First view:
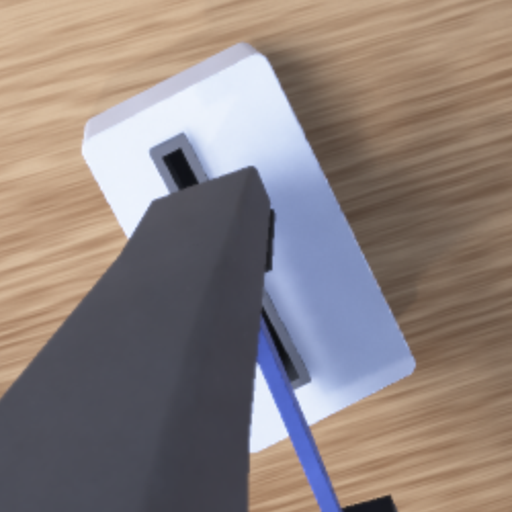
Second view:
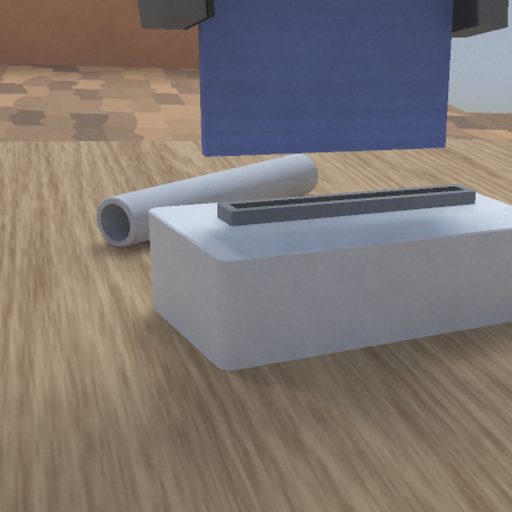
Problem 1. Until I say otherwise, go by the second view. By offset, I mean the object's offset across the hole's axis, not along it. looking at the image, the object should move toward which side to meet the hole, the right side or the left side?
the right side
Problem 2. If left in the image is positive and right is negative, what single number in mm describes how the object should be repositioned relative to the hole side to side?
-6 mm
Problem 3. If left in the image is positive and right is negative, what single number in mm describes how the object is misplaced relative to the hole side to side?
+6 mm
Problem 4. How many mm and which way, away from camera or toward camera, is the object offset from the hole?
4 mm toward the camera.
